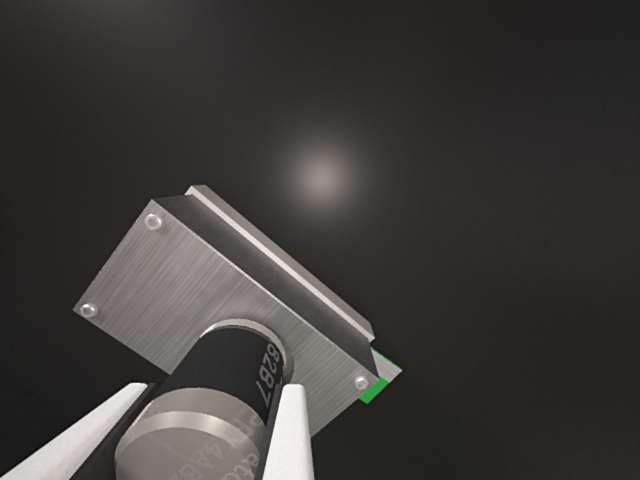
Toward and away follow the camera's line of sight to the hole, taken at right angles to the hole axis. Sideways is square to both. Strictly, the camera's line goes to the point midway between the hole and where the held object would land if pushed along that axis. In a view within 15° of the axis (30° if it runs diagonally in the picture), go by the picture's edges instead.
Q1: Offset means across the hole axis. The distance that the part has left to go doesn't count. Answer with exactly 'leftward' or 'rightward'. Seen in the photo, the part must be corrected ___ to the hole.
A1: rightward

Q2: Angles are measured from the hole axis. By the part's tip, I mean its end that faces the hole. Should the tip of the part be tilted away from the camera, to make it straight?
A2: No

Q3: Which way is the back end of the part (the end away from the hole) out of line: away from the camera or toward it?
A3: Toward it

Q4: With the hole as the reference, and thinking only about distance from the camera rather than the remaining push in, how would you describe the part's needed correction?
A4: Further from the camera

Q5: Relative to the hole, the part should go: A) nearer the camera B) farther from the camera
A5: B

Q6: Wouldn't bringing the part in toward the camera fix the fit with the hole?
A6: No
